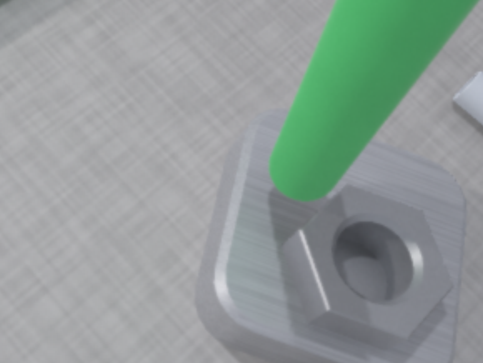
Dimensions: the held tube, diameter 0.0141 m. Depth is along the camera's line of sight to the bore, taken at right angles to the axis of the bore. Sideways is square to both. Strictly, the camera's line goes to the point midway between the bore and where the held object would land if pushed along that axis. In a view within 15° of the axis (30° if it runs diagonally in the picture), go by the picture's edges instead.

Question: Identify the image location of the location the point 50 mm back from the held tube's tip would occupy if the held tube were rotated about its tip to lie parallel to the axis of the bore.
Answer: (438, 34)
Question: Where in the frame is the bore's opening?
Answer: (377, 258)
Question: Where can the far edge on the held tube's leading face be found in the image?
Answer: (330, 145)
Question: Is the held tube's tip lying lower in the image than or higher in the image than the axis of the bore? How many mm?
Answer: Higher, 22.8 mm
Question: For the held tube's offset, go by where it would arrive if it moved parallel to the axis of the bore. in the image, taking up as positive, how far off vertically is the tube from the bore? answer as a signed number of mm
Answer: +22.8 mm
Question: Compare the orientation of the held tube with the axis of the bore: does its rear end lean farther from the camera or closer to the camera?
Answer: Closer
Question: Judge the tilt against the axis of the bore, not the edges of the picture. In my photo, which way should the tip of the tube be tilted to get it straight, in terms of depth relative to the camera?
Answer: Toward the camera
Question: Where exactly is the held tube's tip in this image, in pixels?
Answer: (304, 167)
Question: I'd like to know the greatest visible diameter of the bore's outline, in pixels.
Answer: 88 px
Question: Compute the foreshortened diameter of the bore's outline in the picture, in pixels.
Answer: 69 px
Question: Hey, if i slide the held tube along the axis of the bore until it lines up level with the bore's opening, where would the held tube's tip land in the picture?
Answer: (298, 172)
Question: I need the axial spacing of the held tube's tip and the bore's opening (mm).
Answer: 2.6 mm
